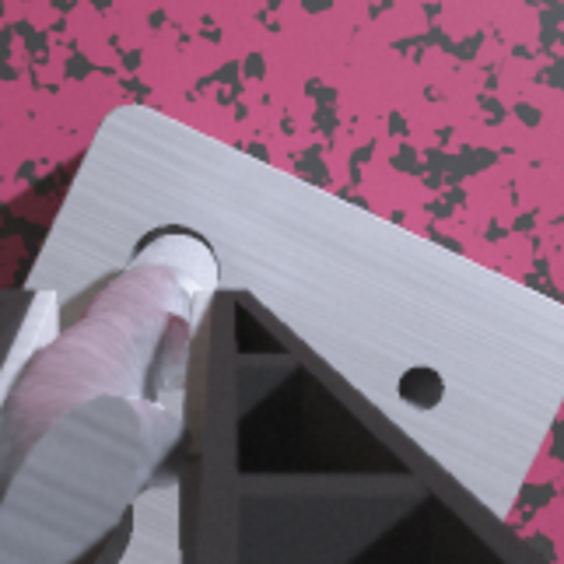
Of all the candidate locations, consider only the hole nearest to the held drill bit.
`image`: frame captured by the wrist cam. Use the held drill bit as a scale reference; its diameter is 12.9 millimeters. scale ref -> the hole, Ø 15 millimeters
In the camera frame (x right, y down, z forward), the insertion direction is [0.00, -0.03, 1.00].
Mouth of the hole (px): (172, 270)
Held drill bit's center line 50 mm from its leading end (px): (152, 323)
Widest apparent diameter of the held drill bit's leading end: 66 px
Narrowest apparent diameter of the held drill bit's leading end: 66 px
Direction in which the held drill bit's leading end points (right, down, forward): [0.00, -0.03, 1.00]
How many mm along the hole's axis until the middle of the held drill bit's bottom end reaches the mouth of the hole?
Unclear when looking along the axis: probably 0 to 11 mm. A look from the side would help.
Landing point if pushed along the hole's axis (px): (178, 270)
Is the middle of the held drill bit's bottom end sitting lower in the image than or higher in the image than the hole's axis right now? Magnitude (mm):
0.0 mm
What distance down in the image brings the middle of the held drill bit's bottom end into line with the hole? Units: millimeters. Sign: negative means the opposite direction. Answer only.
0.0
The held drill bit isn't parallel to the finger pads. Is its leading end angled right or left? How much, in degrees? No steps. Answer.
0°
